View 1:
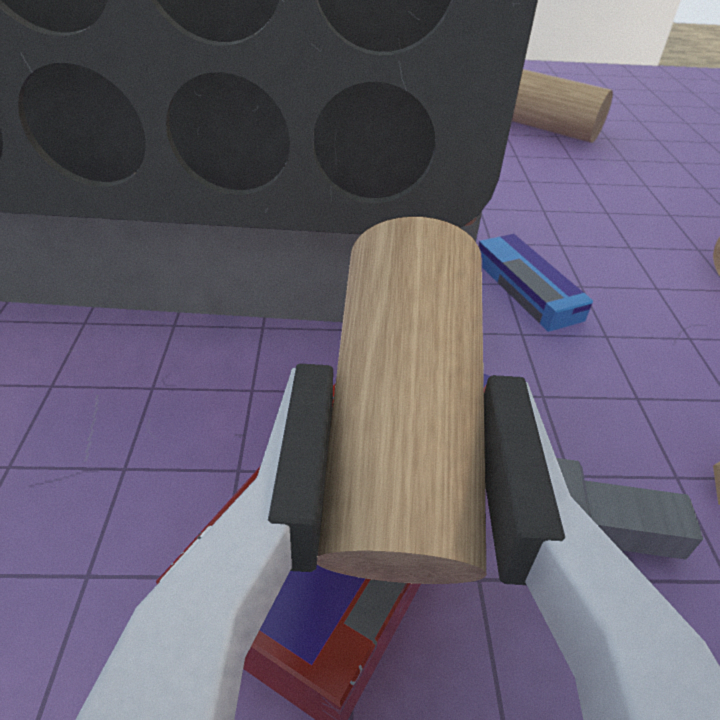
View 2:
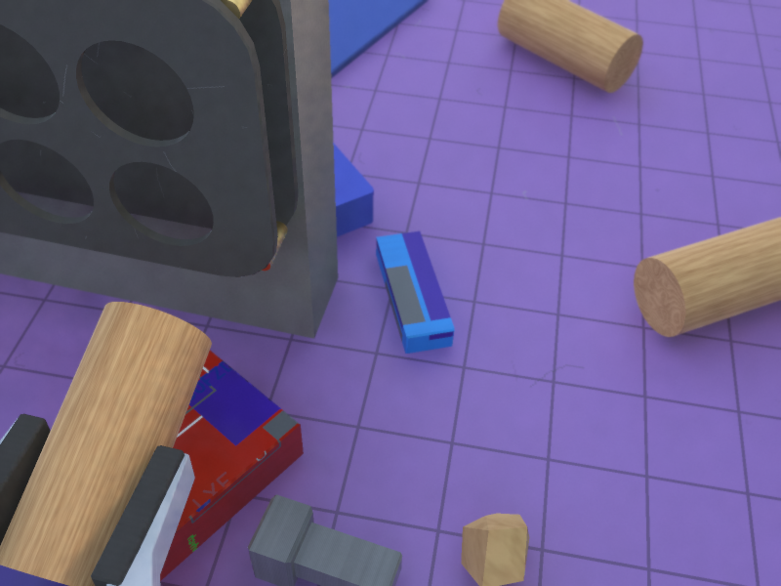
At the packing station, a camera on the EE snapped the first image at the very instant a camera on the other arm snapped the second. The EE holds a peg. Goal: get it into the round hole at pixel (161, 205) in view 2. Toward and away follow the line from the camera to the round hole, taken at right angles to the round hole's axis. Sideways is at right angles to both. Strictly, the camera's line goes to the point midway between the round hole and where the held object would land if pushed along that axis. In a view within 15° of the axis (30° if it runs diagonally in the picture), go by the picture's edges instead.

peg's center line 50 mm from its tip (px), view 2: (74, 535)

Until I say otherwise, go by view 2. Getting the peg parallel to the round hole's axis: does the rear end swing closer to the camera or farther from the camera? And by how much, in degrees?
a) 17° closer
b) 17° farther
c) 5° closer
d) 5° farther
a

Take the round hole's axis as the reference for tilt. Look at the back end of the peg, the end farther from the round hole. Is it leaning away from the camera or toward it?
Away

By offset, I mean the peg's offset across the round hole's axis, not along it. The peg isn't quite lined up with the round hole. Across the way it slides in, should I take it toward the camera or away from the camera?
toward

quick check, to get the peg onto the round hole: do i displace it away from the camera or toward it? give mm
toward the camera, 5 mm
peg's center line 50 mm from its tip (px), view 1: (402, 507)
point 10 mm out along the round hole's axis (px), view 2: (144, 232)
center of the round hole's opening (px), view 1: (373, 146)
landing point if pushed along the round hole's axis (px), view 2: (204, 244)
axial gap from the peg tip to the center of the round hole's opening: 29 mm
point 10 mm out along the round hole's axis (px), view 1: (372, 165)
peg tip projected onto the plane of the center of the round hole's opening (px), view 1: (411, 196)

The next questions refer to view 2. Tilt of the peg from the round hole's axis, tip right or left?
left
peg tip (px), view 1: (415, 262)
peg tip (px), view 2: (158, 326)

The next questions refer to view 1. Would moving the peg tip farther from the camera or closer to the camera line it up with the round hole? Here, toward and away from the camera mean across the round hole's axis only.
closer

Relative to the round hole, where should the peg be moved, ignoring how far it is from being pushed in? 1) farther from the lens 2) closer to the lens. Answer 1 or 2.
2
